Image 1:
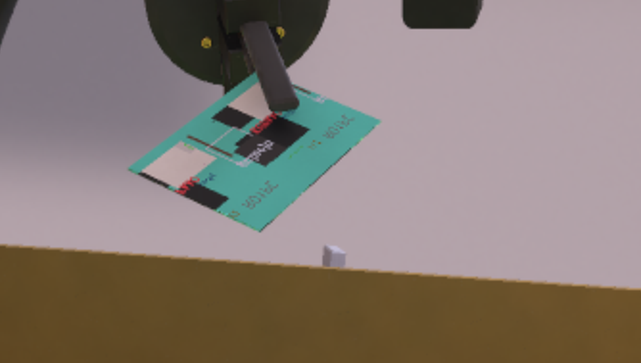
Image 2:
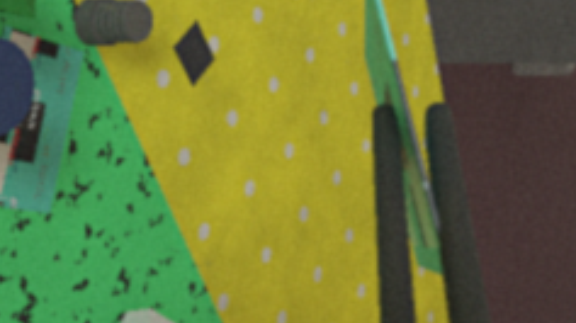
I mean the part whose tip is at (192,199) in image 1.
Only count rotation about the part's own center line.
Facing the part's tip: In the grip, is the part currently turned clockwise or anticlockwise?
Clockwise
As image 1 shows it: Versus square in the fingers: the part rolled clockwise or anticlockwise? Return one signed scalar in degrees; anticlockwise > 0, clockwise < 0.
-12
